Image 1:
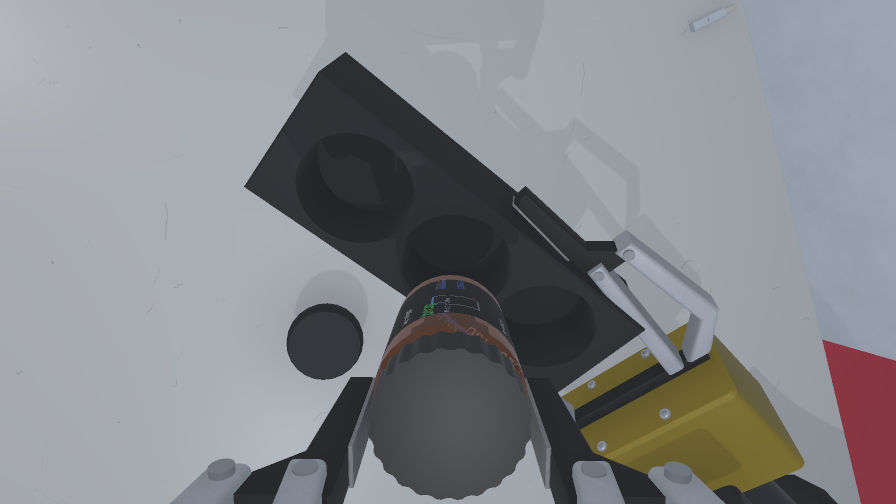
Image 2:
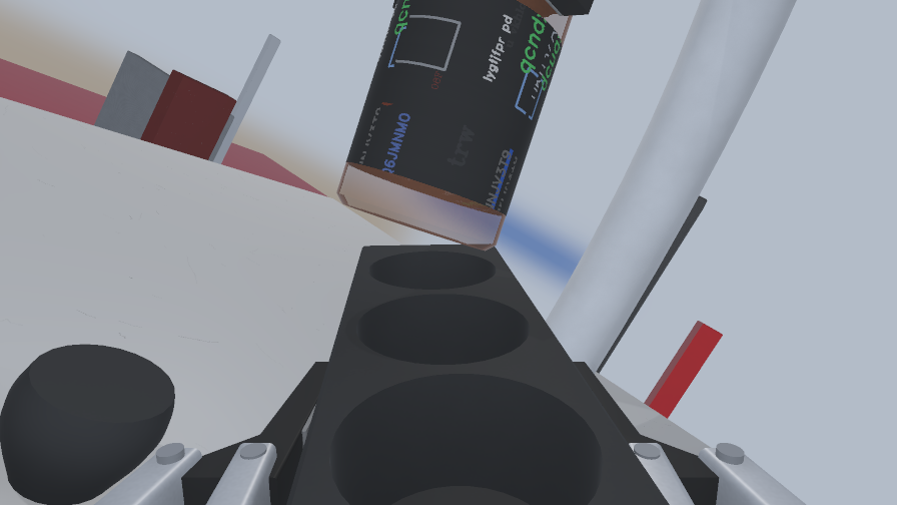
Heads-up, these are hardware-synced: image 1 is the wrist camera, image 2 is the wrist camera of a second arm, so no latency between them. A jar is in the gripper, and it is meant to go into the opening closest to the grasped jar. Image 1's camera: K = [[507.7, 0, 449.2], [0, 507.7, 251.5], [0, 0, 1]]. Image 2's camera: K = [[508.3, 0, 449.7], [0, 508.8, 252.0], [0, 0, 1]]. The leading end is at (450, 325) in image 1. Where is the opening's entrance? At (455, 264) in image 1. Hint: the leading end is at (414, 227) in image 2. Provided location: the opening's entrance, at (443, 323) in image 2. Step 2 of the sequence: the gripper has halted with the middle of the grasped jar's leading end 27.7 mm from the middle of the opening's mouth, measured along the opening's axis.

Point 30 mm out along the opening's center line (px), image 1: (450, 309)
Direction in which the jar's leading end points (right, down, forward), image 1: [0.00, -0.17, 0.99]
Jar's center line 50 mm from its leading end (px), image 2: (480, 25)
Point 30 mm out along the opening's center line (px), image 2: (443, 212)
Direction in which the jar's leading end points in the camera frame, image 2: [-0.31, 0.95, 0.04]
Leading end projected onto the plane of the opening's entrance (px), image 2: (416, 333)
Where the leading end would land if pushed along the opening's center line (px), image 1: (454, 283)
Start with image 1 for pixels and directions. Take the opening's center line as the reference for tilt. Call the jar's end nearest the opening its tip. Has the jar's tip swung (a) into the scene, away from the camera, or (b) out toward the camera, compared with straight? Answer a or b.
a
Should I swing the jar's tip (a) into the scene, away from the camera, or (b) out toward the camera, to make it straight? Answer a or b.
b
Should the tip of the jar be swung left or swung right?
It should be swung right.
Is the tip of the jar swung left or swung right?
It's swung left.
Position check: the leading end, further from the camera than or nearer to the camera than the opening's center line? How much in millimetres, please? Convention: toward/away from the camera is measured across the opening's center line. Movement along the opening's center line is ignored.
Further, 9.4 mm
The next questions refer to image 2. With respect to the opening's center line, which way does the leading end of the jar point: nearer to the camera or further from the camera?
Nearer
